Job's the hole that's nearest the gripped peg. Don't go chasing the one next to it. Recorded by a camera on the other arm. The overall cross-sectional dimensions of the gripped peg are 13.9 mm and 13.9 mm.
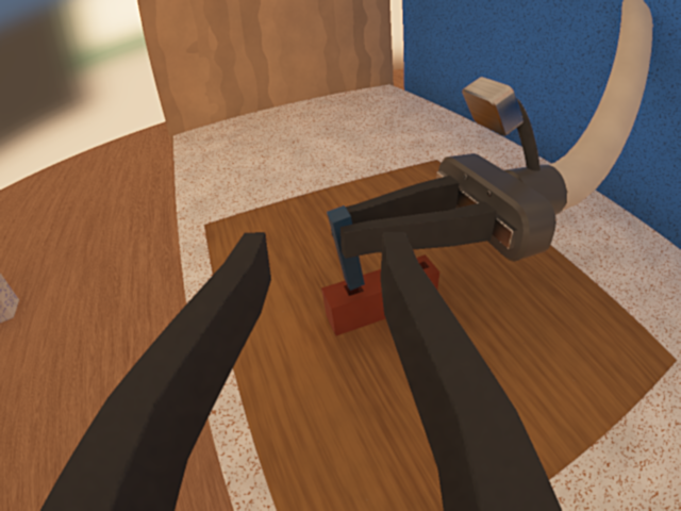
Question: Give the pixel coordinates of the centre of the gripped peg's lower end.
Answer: (354, 281)
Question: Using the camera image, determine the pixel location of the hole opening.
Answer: (353, 288)
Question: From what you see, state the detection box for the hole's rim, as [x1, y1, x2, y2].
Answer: [343, 281, 364, 296]
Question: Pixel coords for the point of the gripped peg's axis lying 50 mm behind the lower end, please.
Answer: (345, 241)
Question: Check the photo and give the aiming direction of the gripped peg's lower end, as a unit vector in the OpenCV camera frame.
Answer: [0.15, 0.67, 0.73]
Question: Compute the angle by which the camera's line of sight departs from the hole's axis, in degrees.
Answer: 45 degrees
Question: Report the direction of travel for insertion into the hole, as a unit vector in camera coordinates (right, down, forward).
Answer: [0.07, 0.77, 0.64]
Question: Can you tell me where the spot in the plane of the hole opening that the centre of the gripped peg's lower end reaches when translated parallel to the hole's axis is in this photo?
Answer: (355, 292)
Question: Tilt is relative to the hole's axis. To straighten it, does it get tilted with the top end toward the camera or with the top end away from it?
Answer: Top away
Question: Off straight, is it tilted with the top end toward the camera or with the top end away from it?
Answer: Top toward
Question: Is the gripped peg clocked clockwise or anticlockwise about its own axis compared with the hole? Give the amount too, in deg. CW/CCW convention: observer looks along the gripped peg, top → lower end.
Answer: Clockwise, 1 degree
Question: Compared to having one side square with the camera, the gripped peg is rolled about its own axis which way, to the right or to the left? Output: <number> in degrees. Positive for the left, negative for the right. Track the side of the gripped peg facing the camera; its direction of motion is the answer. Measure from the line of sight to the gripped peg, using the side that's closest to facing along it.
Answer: -11
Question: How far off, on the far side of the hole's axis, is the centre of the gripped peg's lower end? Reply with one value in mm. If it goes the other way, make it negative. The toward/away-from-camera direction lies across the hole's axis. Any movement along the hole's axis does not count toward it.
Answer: -6
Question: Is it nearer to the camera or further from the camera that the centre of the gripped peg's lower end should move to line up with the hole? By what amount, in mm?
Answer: Further, 6 mm
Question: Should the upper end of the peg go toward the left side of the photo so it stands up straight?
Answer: No
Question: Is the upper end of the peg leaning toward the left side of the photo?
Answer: Yes
